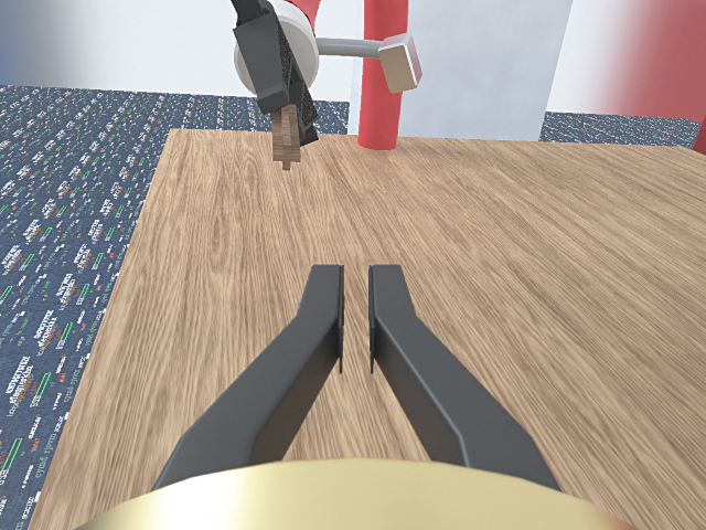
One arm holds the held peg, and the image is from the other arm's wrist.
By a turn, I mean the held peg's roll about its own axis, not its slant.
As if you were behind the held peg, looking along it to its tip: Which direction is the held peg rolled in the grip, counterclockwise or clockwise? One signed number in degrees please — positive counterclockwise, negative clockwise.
26
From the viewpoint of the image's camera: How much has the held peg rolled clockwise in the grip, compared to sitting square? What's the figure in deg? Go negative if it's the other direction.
26
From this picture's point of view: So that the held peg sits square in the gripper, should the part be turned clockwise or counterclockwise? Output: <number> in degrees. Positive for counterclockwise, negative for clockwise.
26
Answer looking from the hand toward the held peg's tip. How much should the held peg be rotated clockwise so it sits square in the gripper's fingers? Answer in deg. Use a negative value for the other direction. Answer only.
26
